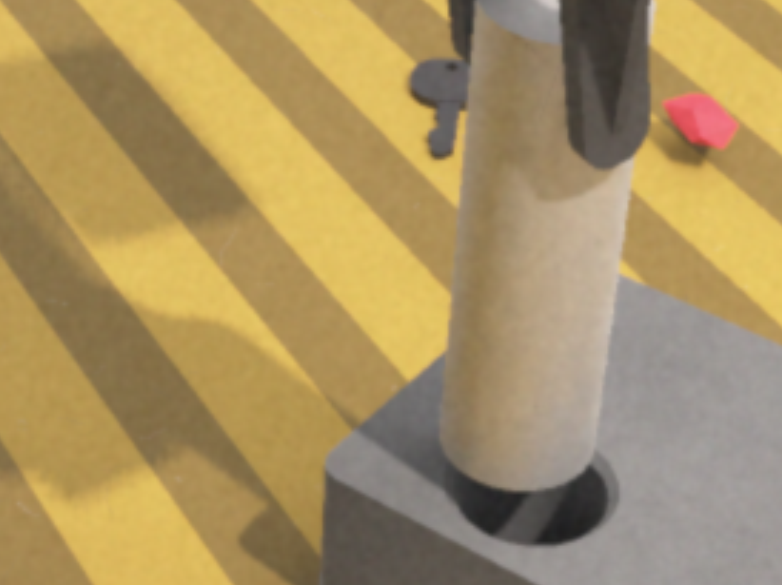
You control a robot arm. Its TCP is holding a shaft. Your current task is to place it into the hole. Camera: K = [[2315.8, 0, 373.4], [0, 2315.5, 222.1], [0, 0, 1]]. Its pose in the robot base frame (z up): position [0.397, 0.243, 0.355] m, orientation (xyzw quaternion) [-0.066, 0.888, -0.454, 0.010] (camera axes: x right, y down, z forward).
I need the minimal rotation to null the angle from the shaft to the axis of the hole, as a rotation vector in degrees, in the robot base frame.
[0, 0, 0]

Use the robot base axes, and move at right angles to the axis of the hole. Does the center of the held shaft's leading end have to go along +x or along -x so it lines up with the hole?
-x

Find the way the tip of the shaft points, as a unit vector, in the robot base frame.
[0.01, 0.00, -1.00]

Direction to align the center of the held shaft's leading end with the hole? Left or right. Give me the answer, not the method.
right

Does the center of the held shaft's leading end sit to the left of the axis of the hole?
yes

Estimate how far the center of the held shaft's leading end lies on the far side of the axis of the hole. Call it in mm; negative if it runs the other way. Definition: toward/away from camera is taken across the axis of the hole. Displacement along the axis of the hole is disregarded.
+4.5

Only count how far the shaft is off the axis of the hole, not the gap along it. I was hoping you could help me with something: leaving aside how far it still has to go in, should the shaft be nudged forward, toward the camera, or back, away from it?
forward
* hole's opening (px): (531, 484)
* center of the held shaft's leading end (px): (516, 437)
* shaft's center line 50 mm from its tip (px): (539, 239)
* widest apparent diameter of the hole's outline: 157 px
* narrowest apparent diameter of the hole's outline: 105 px
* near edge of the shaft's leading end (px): (510, 489)
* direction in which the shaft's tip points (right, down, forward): [-0.05, 0.81, 0.59]
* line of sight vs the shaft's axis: 49°
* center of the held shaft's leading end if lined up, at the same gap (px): (534, 454)
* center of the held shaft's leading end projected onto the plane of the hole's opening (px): (513, 467)
